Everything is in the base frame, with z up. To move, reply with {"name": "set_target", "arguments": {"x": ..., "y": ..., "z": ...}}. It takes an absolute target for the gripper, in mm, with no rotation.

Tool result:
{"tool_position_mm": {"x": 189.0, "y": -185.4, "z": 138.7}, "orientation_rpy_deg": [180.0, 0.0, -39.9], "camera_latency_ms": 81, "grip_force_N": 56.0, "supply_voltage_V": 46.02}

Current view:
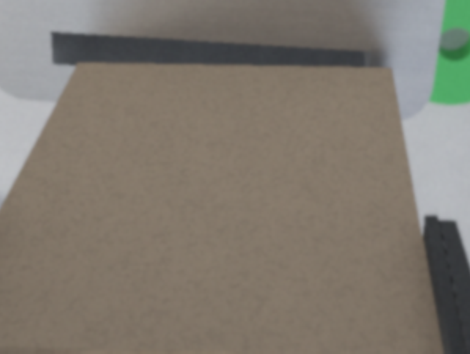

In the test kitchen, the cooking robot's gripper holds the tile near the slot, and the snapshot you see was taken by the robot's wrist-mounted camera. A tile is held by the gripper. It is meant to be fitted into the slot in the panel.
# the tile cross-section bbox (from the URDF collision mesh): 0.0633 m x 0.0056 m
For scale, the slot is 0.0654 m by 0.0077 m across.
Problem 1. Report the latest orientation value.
[180.0, 0.0, -39.9]
